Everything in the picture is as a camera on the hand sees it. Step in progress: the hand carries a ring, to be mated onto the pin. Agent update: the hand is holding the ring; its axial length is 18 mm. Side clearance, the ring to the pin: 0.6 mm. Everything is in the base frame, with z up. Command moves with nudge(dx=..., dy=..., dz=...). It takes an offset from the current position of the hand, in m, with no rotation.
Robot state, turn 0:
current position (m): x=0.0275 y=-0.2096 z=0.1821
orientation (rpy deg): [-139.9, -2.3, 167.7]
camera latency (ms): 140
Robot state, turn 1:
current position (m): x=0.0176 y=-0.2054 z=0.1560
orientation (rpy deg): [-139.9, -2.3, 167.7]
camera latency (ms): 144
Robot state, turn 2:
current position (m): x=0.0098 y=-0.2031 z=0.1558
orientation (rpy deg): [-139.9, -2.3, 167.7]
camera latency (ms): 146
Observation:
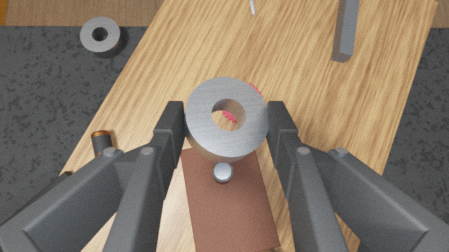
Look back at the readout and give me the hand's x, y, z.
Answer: x=0.0098 y=-0.2031 z=0.1558
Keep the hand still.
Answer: nudge(dx=0.0000, dy=0.0000, dz=0.0000)
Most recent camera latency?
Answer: 146 ms
